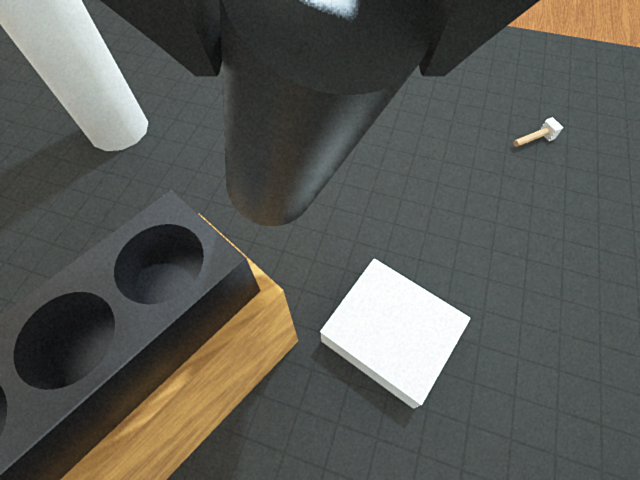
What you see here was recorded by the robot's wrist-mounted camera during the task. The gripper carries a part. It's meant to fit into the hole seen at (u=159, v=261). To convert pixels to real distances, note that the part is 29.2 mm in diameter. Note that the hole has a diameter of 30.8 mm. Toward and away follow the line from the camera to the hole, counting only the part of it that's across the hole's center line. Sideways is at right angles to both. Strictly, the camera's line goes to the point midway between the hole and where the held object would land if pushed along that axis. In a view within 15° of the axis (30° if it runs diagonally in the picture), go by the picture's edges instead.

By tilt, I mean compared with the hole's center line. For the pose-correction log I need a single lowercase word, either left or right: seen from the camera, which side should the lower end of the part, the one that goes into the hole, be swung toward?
right
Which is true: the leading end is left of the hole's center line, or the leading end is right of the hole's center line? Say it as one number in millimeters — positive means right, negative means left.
44.7
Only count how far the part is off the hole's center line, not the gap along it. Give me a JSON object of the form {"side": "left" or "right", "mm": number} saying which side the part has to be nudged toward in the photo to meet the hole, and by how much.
{"side": "left", "mm": 44.7}
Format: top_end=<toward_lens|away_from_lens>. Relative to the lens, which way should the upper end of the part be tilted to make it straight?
top_end=away_from_lens
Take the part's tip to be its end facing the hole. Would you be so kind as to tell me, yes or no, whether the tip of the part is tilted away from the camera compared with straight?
Yes
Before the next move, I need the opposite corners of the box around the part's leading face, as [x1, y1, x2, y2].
[226, 141, 314, 226]
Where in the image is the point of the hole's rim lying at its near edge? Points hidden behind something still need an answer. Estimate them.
[173, 298]
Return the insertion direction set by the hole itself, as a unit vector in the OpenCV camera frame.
[0.03, 0.49, 0.87]
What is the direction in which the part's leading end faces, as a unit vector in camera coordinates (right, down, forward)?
[-0.23, 0.17, 0.96]
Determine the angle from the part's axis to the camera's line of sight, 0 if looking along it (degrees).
19°
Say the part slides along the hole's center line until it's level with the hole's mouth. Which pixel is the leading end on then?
[277, 211]
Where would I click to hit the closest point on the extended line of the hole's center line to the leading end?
[137, 237]
